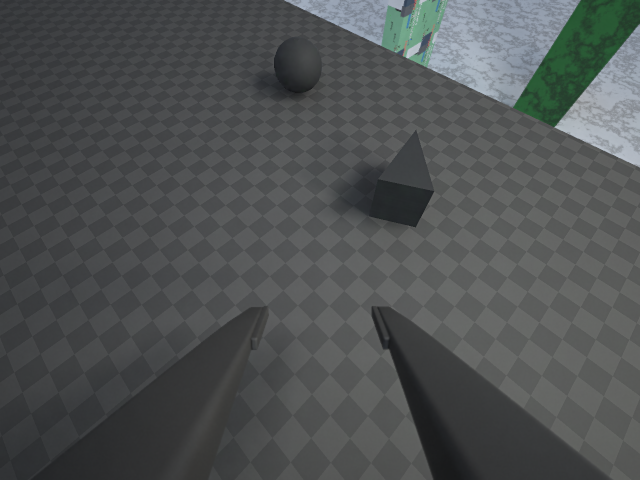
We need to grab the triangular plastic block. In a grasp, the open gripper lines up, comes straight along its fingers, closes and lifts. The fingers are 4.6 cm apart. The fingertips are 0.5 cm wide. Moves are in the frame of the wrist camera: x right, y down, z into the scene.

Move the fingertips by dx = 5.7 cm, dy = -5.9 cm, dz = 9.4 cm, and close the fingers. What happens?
It's held firmly, and lifts cleanly.

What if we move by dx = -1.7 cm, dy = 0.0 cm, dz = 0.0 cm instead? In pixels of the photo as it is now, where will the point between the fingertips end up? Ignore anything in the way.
(281, 310)

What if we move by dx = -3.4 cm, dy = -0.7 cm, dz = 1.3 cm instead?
(250, 289)
